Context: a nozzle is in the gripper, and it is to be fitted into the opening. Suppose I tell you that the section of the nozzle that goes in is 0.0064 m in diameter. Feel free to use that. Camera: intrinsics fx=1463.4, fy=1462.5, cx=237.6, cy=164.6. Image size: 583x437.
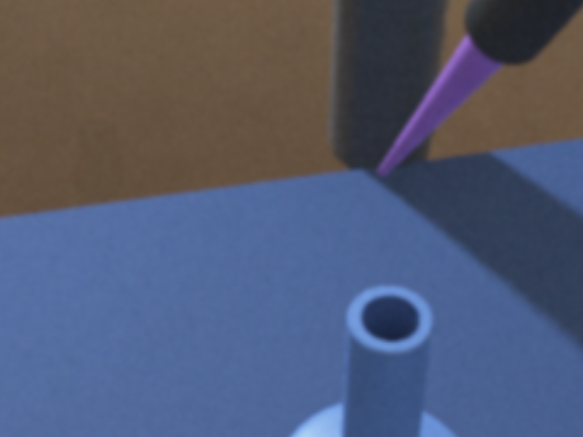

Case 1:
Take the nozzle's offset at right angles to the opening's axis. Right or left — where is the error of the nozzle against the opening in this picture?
Left
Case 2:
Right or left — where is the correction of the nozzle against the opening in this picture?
Right
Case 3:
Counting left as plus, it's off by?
3 mm
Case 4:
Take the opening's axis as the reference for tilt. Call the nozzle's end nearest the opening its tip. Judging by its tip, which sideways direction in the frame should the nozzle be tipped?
Right
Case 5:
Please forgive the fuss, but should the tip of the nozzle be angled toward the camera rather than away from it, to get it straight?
Yes
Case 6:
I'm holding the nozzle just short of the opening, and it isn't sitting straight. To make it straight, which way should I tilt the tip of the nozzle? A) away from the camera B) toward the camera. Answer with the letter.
B
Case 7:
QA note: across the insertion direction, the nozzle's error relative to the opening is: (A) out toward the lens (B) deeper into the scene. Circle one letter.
A
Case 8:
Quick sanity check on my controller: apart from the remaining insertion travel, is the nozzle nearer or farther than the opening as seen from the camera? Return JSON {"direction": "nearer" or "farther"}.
{"direction": "nearer"}
